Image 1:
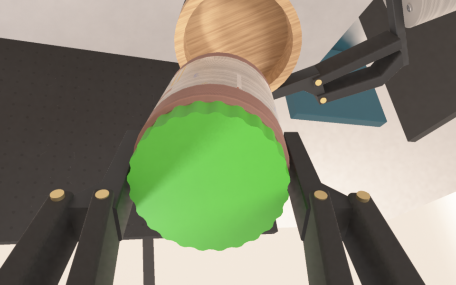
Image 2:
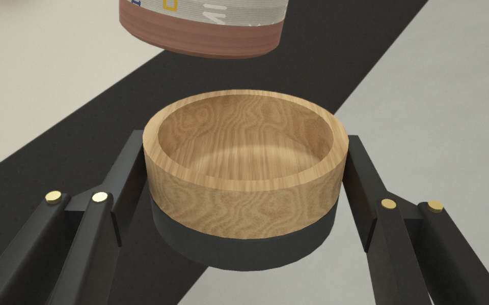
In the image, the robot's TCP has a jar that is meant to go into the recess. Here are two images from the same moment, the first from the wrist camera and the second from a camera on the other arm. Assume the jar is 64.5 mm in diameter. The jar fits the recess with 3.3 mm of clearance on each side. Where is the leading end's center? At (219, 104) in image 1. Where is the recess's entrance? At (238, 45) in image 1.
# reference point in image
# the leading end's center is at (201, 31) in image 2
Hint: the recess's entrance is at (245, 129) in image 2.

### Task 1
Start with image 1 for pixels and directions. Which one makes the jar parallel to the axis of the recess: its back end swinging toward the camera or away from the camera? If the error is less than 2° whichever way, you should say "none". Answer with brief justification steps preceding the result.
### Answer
If it were straight, the jar would be seen about 27° from end-on
It's seen about 20° from end-on
Its back end leans 27 - 20 = 7° toward the camera, so its leading end points away from the camera
Final answer: Away

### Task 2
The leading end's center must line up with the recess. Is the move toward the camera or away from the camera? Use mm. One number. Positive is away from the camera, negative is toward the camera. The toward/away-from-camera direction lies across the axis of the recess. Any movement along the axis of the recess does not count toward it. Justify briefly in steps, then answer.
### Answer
Image 1: leading end at (219, 104), recess at (238, 45)
Image 2: leading end at (201, 31), recess at (245, 129)
Let g be the gap along the axis, d the offset away from image 1's camera, and s the offset to the right in image 1
s ≈ -14.7 mm
In image 1 it looks 32.5 mm out along the axis: 0.32 g + 0.94 d + 0.09 s = 32.5
In image 2 it looks 39.7 mm out along the axis: 0.88 g + 0.14 d - 0.46 s = 39.7
Solving: g = 33.5 mm, d = 24.6 mm
Final answer: -24.6

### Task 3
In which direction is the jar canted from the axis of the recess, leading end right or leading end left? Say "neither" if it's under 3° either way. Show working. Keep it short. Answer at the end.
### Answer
Leading end at (219, 104)
50 mm back along its center line: (215, 139)
If it were straight, that would be at (220, 151)
The difference has a component of 4.2 px left
At about 2.04 px/mm, that's 4.2 / 2.04 = 2.1 mm
Its back end leans asin(2.1 / 50) = 2° that way, so its leading end points right
Final answer: neither
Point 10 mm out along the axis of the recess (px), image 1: (239, 50)
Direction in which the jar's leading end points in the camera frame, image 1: [0.02, -0.43, 0.90]
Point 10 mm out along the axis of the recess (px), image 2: (246, 107)
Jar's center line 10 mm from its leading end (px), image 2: (203, 6)
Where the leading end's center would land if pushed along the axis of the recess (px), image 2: (204, 106)
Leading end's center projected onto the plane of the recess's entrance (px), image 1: (219, 82)

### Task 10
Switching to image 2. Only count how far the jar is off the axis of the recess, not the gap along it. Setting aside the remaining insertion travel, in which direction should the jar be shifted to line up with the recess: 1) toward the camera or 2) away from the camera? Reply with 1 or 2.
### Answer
1
